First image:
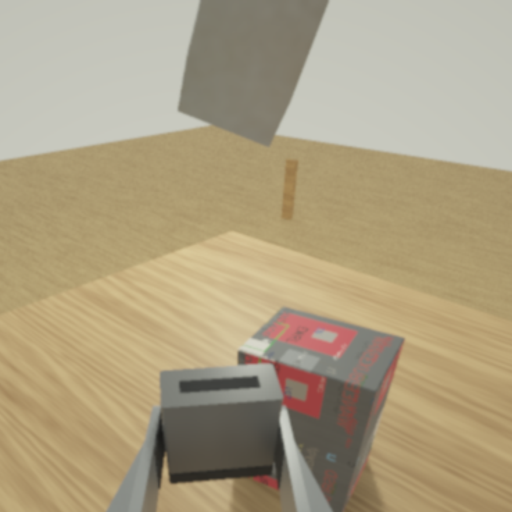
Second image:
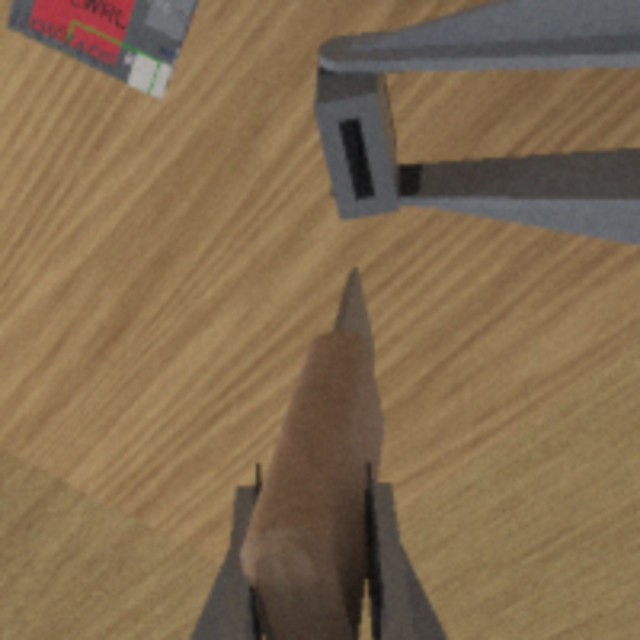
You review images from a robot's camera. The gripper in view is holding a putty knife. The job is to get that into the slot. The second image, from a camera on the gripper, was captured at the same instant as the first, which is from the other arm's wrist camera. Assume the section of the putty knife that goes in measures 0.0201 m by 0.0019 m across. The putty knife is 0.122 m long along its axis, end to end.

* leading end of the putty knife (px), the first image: [224, 129]
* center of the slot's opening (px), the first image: [219, 384]
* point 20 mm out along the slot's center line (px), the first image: [220, 325]
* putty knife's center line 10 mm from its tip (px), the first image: [244, 66]
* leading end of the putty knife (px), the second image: [364, 306]
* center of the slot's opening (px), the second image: [357, 160]
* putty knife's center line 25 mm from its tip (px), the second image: [356, 345]
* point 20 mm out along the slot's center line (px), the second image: [356, 200]
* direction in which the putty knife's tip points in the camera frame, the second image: [0.12, -0.47, 0.87]
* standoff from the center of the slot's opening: 65.0 mm
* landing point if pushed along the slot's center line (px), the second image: [367, 158]
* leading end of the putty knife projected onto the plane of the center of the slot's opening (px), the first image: [220, 390]

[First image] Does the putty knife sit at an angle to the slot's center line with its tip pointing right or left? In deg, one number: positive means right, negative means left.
-19

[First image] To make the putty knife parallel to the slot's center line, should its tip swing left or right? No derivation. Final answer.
right

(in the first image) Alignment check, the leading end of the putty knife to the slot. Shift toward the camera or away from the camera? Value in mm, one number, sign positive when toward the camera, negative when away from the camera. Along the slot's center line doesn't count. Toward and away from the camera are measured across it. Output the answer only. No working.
-2.7

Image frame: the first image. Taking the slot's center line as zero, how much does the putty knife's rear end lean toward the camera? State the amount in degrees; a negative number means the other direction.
-2

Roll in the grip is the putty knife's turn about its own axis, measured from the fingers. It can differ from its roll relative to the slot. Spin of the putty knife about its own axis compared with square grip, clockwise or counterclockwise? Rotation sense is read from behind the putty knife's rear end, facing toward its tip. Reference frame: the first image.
counterclockwise
